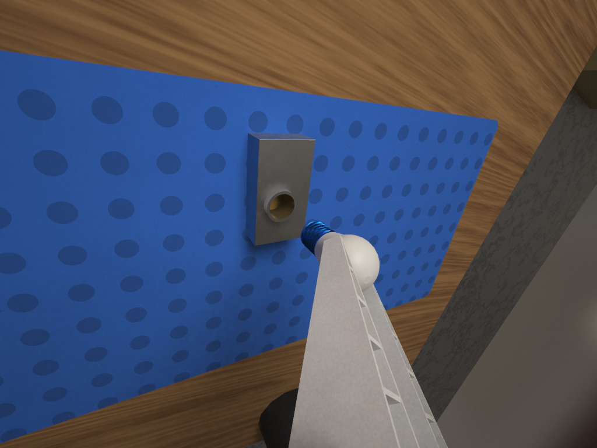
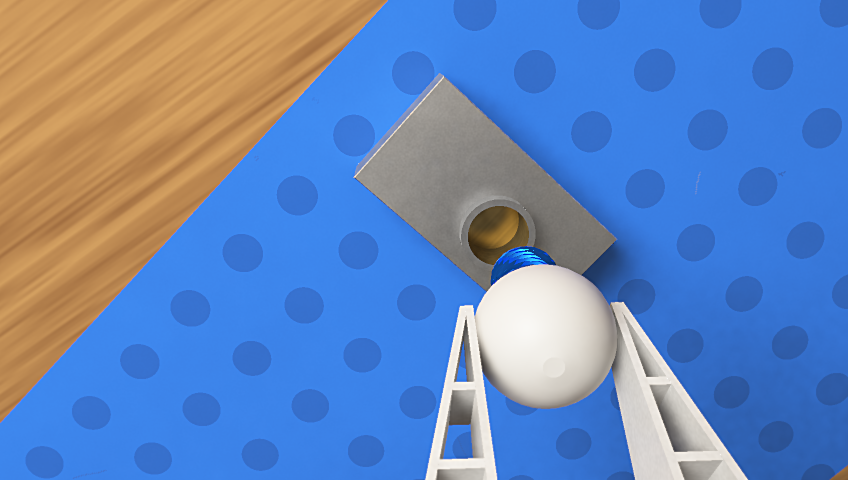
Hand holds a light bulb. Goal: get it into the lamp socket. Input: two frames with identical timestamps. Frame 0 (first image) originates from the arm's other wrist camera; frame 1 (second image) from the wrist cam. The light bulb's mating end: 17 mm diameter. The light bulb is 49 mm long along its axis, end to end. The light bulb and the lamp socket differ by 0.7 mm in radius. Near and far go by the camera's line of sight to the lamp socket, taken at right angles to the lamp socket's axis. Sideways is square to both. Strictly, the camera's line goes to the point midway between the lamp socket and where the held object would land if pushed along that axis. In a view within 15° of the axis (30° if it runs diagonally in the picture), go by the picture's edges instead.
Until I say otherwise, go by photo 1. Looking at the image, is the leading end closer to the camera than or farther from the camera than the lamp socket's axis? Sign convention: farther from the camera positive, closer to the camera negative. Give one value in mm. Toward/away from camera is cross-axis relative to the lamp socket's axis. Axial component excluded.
0.5
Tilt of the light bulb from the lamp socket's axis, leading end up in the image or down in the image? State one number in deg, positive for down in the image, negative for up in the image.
1
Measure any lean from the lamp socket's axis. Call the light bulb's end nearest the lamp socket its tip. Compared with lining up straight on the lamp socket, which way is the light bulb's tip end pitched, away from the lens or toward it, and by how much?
Away from the lens, 5°
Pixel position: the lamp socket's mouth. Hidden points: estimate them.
[282, 207]
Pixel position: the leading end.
[313, 233]
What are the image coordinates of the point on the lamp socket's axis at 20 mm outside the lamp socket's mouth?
[296, 219]
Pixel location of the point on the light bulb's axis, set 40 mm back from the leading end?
[355, 269]
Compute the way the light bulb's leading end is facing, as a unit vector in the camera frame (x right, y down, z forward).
[-0.44, -0.38, 0.81]
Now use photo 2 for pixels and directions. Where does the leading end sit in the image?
[524, 277]
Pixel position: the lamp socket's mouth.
[498, 235]
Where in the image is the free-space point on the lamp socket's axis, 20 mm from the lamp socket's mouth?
[509, 255]
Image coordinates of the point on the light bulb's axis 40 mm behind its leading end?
[547, 346]
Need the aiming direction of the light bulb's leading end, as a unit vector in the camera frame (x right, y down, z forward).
[0.03, -0.27, 0.96]
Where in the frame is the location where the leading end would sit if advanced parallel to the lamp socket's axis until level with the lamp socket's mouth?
[500, 234]
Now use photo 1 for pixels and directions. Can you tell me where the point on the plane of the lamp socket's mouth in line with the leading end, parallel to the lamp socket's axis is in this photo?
[283, 207]
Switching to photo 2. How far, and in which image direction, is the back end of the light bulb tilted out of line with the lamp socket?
4° to the left
